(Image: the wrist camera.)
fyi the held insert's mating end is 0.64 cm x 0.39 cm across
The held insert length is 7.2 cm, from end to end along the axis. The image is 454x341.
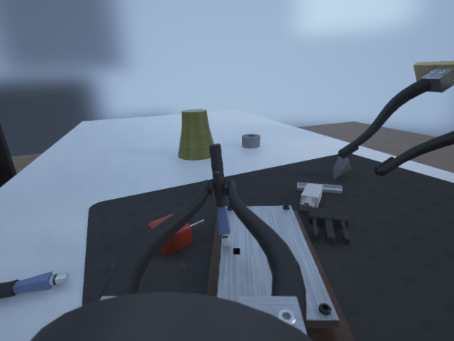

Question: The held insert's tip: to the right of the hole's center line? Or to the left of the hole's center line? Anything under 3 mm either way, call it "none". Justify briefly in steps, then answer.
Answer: Tip at (226, 244), hole at (236, 251)
Gap along the axis ≈ 1.3 mm
Pushed straight in, it lands at (226, 245)
Its miss has a component of 9.9 px left
Scale that way ≈ 1.42 px/mm
Offset = 9.9 / 1.42 = 7.0 mm
So: Left
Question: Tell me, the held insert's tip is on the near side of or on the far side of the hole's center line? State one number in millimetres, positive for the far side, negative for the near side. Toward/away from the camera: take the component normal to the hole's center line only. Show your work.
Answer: Tip at (226, 244), hole at (236, 251)
Gap along the axis ≈ 1.3 mm
Pushed straight in, it lands at (226, 245)
Its miss has a component of 5.9 px to the far side
Scale that way ≈ 0.88 px/mm
Offset = 5.9 / 0.88 = 6.7 mm
So: 6.7
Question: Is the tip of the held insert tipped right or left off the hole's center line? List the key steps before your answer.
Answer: Tip at (226, 244)
50 mm back along its center line: (218, 176)
If it were straight, that would be at (223, 179)
The difference has a component of 5.7 px left
At about 1.5 px/mm, that's 5.7 / 1.5 = 3.8 mm
Its back end leans asin(3.8 / 50) = 4° that way, so its tip points right
So: Right
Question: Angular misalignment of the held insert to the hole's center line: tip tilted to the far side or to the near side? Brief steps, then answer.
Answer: If it were straight, the held insert would be seen about 54° from end-on
It's seen about 63° from end-on
Its back end leans 63 - 54 = 9° to the far side, so its tip points to the near side
So: Near side
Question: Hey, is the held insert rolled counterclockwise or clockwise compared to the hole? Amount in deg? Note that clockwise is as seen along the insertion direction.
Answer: Hard to tell from this view: somewhere between 20° clockwise and 20° counterclockwise. I'd look again from closer, or from another side.
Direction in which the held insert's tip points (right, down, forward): [0.11, 0.97, 0.20]
